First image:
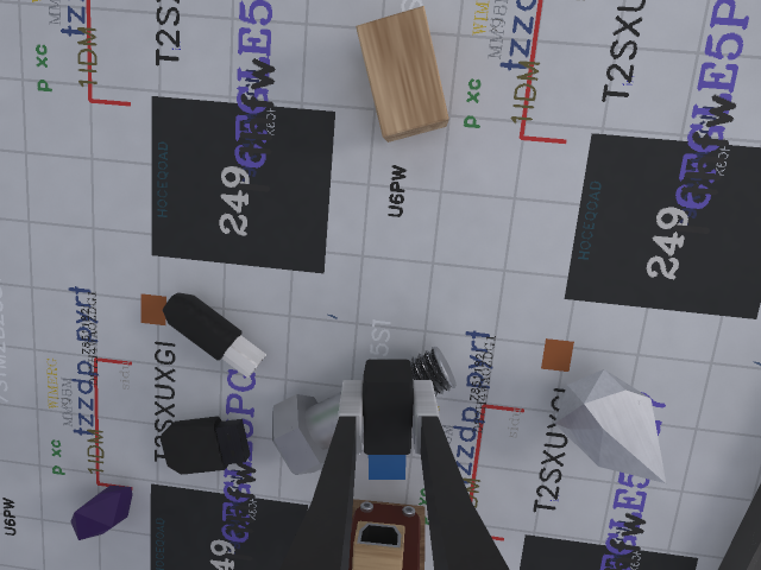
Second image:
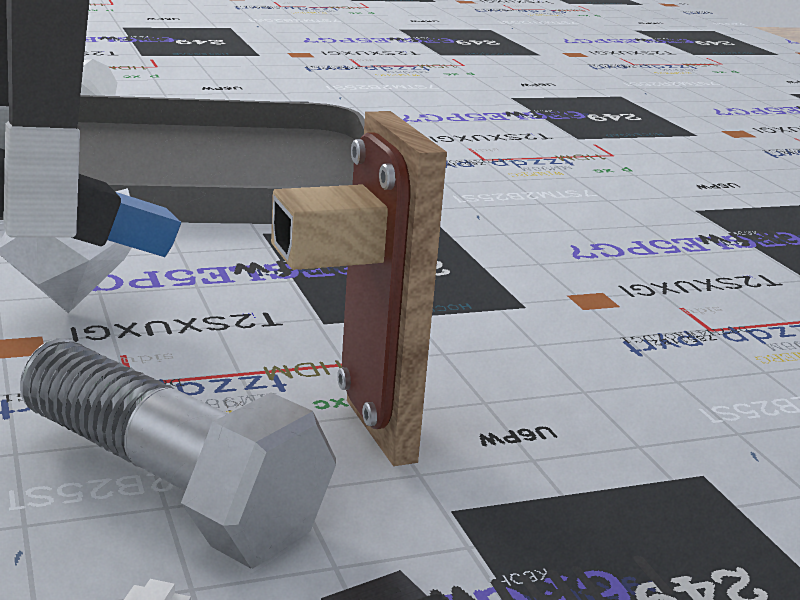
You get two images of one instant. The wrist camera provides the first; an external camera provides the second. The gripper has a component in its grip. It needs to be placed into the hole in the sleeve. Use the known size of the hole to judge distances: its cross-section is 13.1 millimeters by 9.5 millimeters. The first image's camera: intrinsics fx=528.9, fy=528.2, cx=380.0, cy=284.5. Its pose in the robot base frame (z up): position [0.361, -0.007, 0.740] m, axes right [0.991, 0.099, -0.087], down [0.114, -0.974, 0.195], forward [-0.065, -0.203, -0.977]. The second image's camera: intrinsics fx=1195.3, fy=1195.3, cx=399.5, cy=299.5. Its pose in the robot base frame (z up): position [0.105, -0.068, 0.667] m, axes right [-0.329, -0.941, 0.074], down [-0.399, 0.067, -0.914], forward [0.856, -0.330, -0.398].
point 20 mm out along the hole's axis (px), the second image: (197, 234)
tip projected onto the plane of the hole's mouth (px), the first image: (382, 535)
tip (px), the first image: (386, 469)
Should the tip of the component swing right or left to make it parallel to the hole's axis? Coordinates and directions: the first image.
left
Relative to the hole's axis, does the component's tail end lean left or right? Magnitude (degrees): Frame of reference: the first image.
2° left
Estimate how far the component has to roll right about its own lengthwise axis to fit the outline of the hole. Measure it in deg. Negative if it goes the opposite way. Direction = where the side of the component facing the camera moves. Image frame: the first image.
-6
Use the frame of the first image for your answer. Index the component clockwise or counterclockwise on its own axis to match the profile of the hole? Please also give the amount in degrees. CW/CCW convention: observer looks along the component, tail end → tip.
6° clockwise
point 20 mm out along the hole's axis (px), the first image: (383, 485)
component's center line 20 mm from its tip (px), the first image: (387, 430)
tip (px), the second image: (167, 233)
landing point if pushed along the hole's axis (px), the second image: (281, 226)
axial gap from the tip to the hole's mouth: 26.5 mm
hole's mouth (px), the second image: (282, 229)
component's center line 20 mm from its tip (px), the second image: (82, 207)
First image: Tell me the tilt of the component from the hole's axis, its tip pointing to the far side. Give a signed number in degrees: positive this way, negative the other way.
22
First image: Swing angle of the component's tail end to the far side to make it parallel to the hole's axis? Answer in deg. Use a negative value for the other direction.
22
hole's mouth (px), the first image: (379, 534)
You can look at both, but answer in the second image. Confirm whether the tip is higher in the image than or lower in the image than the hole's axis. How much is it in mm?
0.6 mm higher
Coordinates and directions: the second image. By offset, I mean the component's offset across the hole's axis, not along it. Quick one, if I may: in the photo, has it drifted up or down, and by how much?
Up, 0.6 mm
